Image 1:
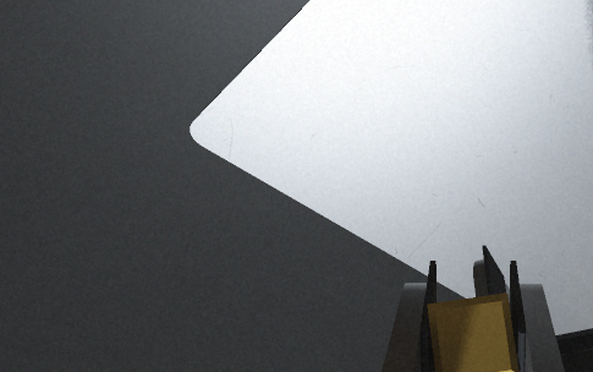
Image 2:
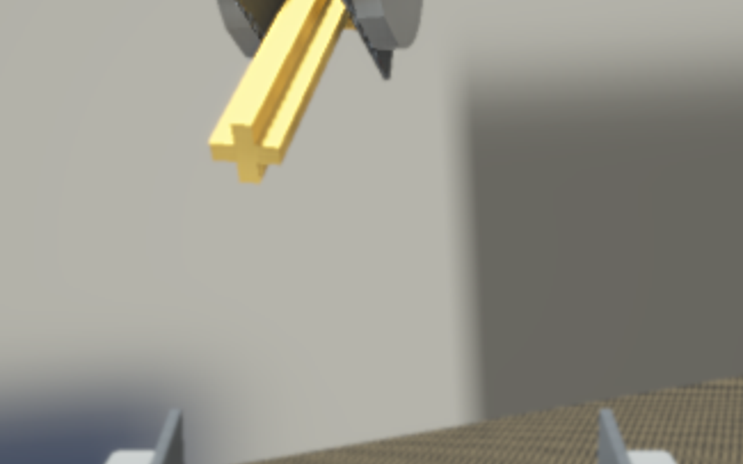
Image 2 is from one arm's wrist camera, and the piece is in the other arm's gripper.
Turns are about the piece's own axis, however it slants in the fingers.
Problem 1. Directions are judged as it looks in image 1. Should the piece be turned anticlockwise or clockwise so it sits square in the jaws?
clockwise
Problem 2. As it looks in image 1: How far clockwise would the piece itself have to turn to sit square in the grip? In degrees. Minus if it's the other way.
8
